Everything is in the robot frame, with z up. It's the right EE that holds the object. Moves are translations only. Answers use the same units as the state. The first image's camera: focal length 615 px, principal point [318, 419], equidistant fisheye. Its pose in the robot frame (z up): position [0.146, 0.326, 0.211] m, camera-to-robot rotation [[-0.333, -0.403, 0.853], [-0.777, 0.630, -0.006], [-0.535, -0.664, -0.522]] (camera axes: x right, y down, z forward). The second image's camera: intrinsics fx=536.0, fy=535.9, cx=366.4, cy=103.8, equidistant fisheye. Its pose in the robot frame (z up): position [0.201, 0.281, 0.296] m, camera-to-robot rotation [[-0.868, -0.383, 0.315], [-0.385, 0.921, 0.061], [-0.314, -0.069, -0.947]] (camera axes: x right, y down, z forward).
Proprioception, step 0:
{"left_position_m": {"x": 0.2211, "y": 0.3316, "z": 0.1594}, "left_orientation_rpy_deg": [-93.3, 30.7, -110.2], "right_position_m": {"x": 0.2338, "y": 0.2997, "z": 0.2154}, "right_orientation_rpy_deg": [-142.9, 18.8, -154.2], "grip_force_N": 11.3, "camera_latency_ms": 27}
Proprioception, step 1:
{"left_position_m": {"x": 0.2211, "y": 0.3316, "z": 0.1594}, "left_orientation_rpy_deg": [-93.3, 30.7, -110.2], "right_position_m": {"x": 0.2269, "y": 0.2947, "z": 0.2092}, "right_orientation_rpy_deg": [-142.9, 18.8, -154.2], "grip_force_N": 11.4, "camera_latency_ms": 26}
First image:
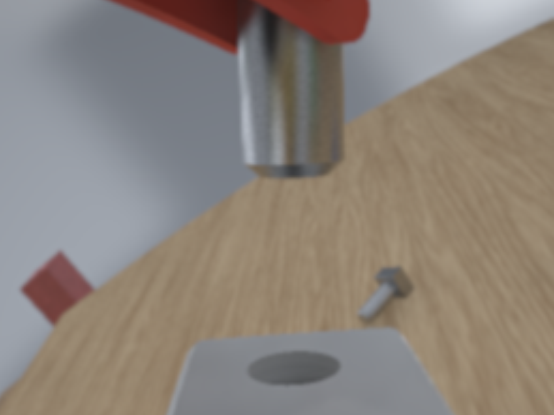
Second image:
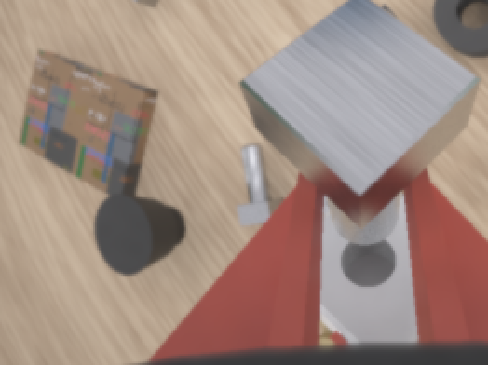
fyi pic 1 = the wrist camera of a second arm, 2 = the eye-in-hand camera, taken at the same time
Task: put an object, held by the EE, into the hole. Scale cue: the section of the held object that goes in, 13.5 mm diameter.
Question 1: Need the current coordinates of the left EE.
{"x": 0.2211, "y": 0.3316, "z": 0.1594}
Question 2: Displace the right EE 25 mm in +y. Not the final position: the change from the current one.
{"x": 0.0000, "y": 0.0250, "z": 0.0000}
